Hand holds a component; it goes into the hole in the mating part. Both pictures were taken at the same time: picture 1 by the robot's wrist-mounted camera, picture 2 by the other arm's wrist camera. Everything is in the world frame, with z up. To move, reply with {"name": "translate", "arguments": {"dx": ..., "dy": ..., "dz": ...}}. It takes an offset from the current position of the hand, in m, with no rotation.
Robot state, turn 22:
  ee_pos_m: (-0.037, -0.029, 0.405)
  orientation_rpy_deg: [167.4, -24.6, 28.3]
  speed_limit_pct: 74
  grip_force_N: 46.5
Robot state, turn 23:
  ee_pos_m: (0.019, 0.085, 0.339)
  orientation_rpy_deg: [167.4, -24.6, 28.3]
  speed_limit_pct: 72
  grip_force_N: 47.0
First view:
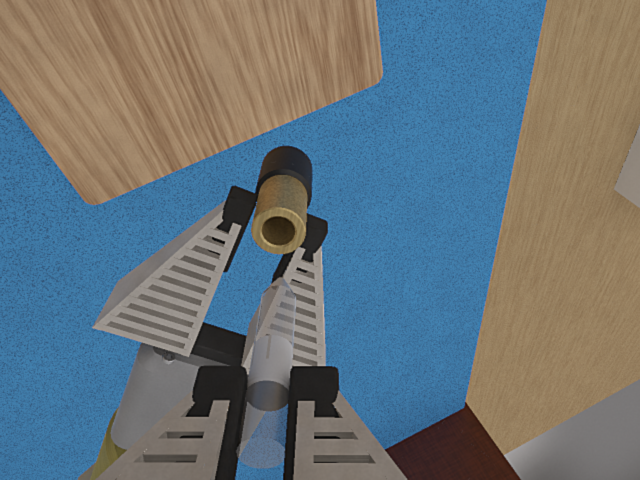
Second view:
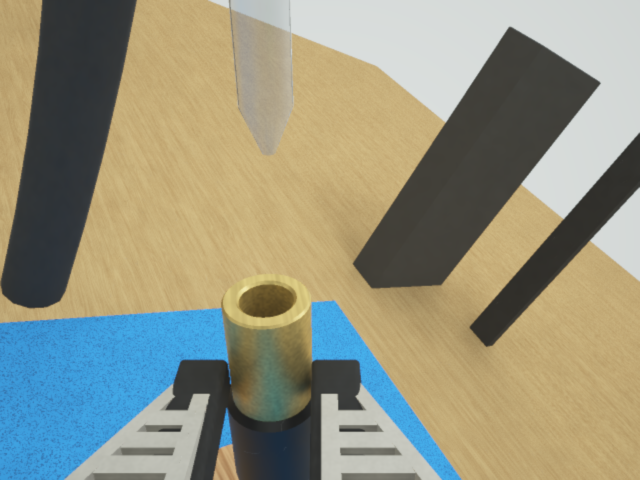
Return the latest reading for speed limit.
72%
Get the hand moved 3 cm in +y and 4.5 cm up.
{"name": "translate", "arguments": {"dx": 0.000, "dy": 0.030, "dz": 0.045}}
